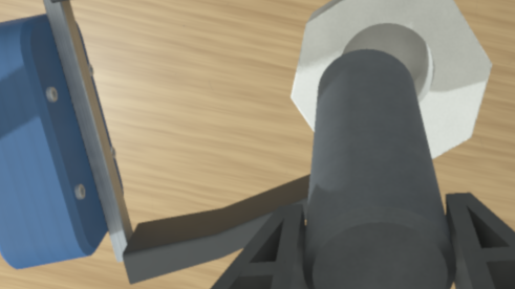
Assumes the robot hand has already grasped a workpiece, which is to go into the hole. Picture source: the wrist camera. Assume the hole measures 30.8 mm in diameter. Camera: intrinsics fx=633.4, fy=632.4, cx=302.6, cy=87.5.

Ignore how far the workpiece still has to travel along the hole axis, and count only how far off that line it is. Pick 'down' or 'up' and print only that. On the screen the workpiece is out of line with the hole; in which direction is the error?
down
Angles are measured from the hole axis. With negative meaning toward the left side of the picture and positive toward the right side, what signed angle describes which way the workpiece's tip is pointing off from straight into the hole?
-2°
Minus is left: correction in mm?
6.8 mm
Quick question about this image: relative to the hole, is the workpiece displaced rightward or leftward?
It's displaced leftward.
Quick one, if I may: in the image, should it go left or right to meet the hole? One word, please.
right
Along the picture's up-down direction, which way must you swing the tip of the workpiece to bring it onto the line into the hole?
Downward
